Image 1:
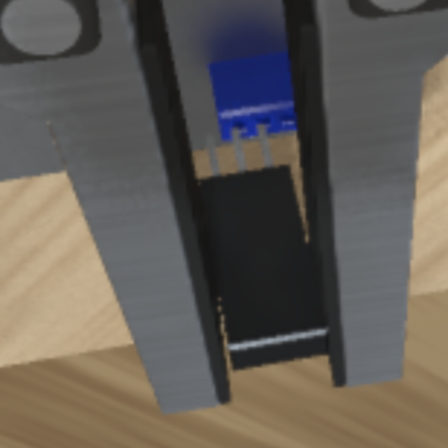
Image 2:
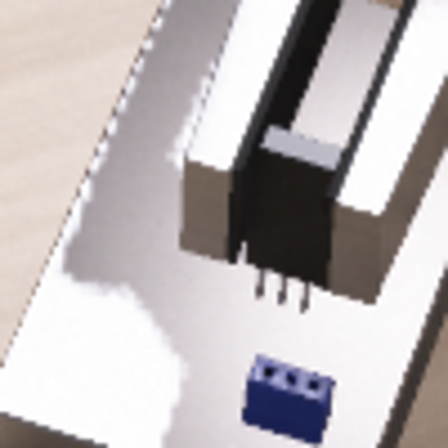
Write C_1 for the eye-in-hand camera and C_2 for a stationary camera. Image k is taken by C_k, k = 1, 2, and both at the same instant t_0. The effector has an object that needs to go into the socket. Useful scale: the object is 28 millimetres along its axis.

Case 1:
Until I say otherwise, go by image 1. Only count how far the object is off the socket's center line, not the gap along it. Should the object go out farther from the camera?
Yes

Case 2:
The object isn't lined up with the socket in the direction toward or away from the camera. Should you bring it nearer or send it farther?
Farther

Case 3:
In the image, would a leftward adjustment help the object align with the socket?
No

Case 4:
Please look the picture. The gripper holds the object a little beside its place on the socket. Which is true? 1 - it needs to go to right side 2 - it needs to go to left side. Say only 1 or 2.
1
